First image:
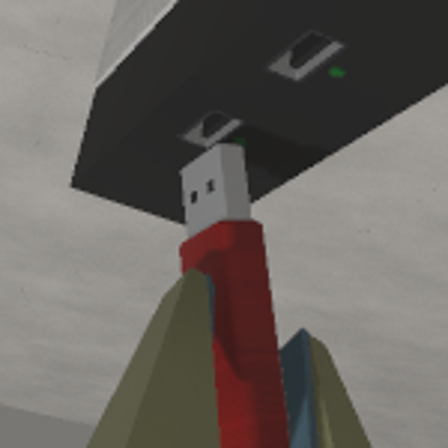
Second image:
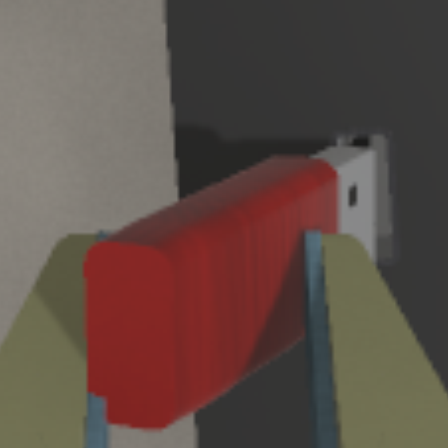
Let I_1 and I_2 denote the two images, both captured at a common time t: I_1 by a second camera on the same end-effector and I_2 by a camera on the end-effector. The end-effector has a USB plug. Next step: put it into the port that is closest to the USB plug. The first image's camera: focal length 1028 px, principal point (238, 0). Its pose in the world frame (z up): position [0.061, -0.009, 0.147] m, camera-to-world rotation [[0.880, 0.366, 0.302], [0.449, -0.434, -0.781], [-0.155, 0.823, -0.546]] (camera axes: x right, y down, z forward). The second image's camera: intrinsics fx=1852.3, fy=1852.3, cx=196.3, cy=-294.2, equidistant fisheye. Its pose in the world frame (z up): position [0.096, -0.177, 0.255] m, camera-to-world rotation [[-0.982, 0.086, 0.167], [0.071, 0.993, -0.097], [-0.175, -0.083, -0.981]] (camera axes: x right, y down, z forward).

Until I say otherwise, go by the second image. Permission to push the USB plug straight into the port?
No. Tilt the USB plug's back end 17 degrees to the right and 3 degrees toward the top of the picture, pivoting on its leading end. Twist it 4 degrees anticlockwise, as seen from its back end. Shift the USB plug 1 mm to the right. Then guide it straight in.
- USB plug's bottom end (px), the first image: (210, 157)
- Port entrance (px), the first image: (211, 130)
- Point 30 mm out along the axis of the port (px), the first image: (175, 319)
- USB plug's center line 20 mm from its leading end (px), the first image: (225, 287)
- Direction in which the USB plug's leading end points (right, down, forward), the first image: [-0.12, -0.88, 0.46]
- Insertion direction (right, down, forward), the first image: [0.16, -0.82, 0.55]
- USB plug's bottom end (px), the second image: (353, 208)
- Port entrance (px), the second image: (365, 198)
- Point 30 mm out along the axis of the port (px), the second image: (333, 263)
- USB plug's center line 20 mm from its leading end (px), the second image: (265, 259)
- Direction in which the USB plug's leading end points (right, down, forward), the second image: [0.45, 0.02, 0.89]
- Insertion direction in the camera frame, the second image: [0.17, 0.08, 0.98]
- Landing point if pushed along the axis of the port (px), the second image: (357, 199)
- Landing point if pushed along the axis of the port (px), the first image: (215, 131)
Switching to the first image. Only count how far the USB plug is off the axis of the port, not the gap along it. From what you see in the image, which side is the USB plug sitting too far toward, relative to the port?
The right
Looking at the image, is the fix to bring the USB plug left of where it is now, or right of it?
The fix is to bring it left.
